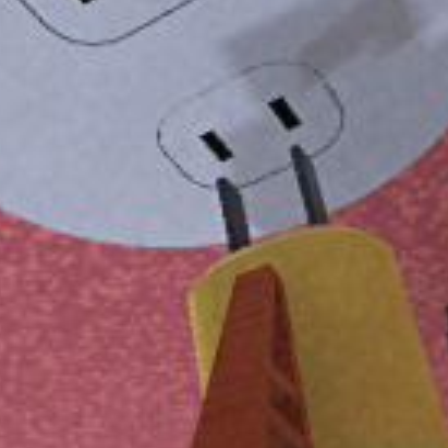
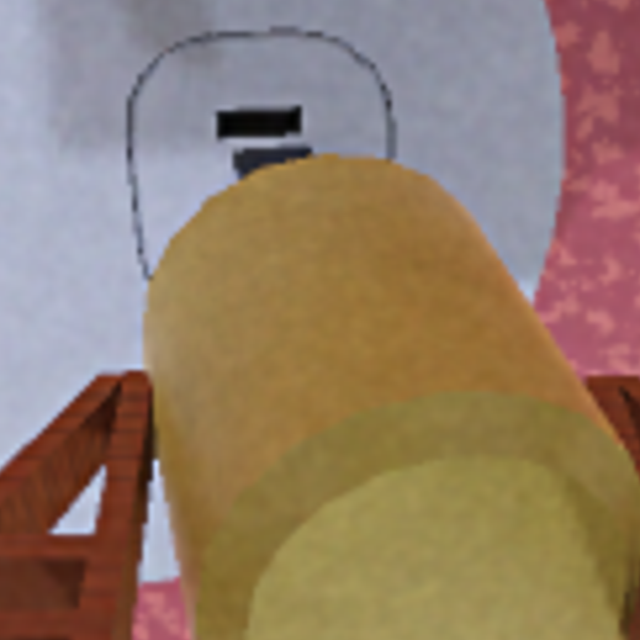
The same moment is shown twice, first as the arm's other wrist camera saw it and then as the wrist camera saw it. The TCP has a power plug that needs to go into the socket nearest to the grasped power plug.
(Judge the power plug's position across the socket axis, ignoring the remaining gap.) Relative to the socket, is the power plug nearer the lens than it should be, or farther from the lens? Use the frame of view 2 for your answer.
Nearer

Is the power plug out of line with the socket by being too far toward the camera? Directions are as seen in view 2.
Yes

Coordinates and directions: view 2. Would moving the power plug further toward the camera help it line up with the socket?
No

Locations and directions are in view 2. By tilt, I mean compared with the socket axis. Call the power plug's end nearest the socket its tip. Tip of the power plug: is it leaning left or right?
Left.
